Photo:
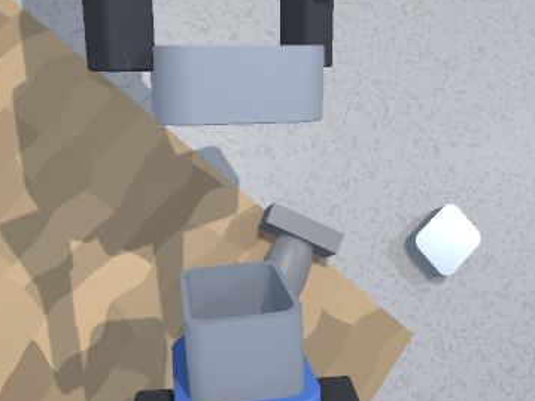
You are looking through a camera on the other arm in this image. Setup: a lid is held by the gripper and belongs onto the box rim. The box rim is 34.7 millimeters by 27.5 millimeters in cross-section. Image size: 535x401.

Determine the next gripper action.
Tilt the lid's tail end 2° to the left, pivoting on its leading end. Twist it 2° clockwise, as seen from its tail end. Shift the lid 1.0 mm to the left and 3.4 mm away from the viewer. Then guide it straight on.
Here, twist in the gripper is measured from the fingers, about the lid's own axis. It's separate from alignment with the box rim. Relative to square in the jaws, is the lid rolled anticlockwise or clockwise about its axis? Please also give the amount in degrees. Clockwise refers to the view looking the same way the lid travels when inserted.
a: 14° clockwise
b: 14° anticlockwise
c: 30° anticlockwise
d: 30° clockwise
d
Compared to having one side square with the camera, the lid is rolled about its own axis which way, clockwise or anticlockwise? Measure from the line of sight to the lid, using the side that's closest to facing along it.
anticlockwise
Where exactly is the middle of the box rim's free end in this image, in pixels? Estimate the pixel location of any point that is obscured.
(236, 288)
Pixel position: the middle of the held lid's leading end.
(230, 114)
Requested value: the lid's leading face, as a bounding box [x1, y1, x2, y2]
[151, 105, 332, 127]
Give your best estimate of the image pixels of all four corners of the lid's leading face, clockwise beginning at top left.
(151, 108), (280, 105), (332, 121), (158, 127)
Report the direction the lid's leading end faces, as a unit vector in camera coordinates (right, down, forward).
[0.01, 0.97, 0.26]
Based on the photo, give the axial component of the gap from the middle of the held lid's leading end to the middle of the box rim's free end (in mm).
44.1 mm
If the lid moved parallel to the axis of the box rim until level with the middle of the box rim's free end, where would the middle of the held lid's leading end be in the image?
(240, 294)
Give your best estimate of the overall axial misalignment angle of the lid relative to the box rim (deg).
2°
